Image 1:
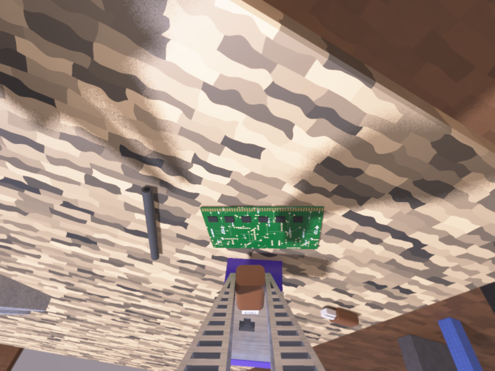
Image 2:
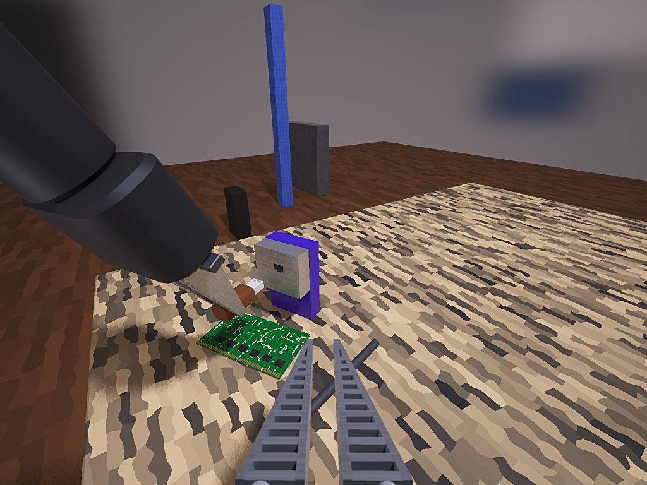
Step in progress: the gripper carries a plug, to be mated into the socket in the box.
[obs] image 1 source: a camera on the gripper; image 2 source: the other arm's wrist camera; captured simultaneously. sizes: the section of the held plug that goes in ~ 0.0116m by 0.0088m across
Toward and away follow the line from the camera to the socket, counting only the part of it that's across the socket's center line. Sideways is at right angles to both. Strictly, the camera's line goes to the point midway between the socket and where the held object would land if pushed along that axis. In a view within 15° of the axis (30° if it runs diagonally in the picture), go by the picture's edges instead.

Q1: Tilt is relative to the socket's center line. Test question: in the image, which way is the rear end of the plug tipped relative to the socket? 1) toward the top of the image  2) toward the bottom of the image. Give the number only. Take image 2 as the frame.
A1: 2

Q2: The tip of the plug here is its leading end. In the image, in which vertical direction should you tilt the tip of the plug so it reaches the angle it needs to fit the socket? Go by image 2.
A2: Down

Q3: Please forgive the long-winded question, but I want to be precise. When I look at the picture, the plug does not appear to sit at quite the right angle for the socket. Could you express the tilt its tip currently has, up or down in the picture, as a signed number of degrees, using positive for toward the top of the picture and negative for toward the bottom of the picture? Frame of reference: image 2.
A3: +1.8°

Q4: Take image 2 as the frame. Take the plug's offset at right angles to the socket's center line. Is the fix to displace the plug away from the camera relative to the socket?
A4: No

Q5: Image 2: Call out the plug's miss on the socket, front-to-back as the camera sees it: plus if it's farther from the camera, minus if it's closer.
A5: +3.8 mm

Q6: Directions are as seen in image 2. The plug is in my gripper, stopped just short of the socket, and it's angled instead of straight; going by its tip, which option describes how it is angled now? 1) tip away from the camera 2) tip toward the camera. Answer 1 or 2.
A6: 2
